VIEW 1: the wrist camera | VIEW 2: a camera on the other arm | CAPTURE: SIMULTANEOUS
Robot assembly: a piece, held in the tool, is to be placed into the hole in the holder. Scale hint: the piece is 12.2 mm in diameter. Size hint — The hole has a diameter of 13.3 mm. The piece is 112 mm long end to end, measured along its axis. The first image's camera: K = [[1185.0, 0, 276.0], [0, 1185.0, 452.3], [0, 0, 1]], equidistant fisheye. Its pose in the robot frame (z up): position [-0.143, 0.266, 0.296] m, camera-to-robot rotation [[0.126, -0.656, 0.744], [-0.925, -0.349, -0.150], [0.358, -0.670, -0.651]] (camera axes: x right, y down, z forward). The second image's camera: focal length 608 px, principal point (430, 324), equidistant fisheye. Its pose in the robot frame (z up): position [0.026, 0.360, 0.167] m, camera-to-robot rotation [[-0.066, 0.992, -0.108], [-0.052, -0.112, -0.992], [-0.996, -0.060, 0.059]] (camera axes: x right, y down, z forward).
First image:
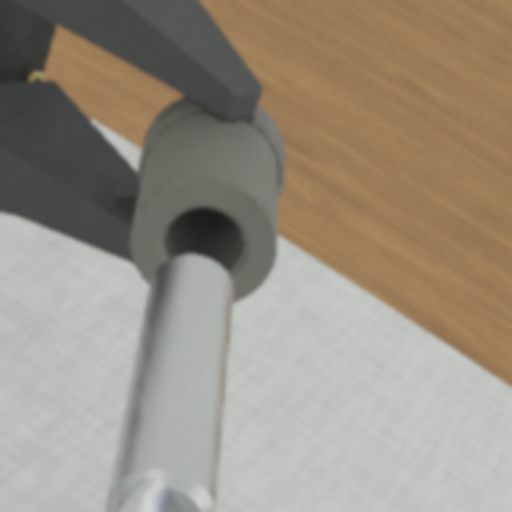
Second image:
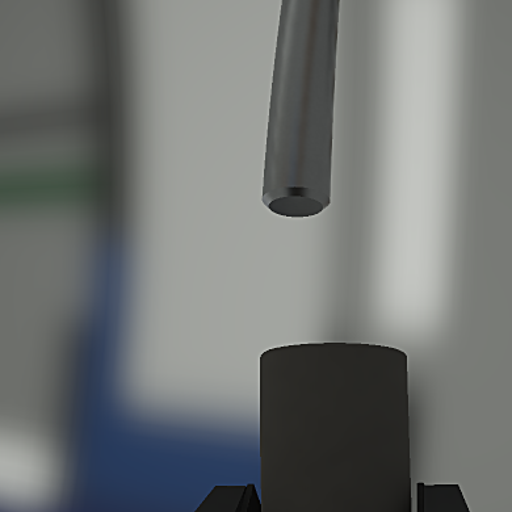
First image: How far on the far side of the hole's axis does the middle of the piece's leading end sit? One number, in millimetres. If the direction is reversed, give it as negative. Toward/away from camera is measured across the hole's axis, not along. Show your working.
The first image: leading end at (191, 288), hole at (203, 246)
The second image: leading end at (295, 207), hole at (333, 355)
Let g be the gap along the axis, d the offset away from the first image's camera, and s the offset to the right in the first image
s ≈ -1.1 mm
In the first image it looks 6.2 mm out along the axis: 0.47 g + 0.88 d + 0.01 s = 6.2
In the second image it looks 26.1 mm out along the axis: 0.99 g - 0.01 d - 0.16 s = 26.1
Solving: g = 26.1 mm, d = -6.9 mm
Final answer: -6.9
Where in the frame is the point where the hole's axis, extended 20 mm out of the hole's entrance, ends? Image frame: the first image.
(197, 308)
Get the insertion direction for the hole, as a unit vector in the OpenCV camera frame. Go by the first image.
[0.00, -0.61, 0.79]
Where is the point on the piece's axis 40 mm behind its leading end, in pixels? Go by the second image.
(308, 29)
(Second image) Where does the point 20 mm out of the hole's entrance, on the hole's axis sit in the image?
(333, 242)
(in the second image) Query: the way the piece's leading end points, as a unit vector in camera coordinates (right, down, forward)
[0.03, 0.98, -0.20]
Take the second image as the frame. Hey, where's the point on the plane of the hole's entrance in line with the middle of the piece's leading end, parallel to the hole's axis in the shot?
(292, 354)
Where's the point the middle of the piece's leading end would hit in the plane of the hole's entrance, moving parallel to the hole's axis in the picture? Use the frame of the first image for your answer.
(201, 208)
